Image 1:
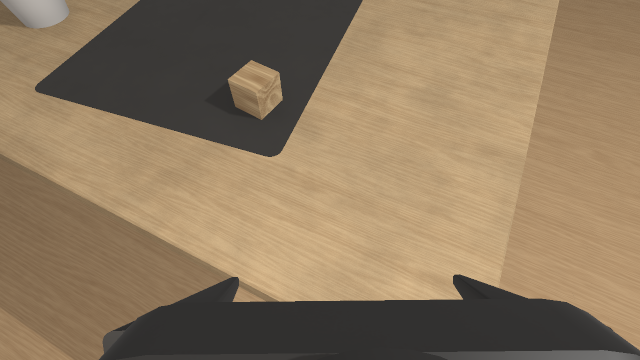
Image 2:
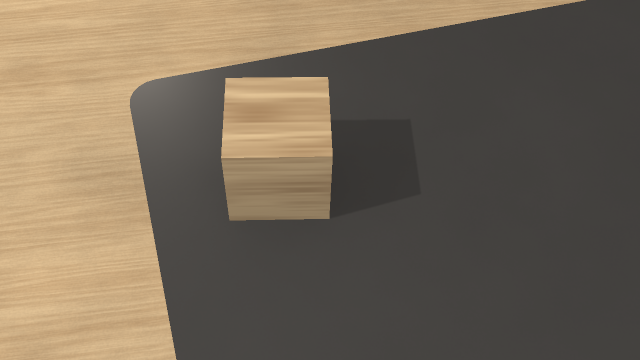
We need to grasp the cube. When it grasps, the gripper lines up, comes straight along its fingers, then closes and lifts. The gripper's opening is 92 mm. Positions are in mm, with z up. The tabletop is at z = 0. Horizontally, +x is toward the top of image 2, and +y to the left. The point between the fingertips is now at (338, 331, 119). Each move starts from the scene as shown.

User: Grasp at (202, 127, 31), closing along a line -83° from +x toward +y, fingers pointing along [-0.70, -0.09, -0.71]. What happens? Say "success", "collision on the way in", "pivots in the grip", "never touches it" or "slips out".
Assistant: success

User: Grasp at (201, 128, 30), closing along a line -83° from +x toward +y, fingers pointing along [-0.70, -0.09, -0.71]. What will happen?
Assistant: It's held firmly, and lifts cleanly.

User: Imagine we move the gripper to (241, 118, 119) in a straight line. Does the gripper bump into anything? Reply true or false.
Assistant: false

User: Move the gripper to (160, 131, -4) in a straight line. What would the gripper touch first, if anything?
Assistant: The cube

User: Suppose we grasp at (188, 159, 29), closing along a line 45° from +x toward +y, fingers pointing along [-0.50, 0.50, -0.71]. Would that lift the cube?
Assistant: No

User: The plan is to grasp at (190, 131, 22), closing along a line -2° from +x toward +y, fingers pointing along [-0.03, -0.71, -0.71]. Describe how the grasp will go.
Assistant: It's held firmly, and lifts cleanly.

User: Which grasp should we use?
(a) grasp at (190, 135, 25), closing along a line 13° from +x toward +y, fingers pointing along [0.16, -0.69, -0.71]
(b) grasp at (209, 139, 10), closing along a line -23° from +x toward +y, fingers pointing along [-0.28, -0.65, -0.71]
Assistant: (a)

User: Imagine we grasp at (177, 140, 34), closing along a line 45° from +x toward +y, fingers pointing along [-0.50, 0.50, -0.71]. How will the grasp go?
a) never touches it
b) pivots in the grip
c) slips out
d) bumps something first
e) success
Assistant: c

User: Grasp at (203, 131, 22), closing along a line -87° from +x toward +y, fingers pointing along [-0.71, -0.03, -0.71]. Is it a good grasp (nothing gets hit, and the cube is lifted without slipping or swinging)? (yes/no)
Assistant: yes

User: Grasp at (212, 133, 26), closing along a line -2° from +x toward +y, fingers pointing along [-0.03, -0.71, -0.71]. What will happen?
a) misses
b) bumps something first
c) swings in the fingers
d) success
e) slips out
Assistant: d
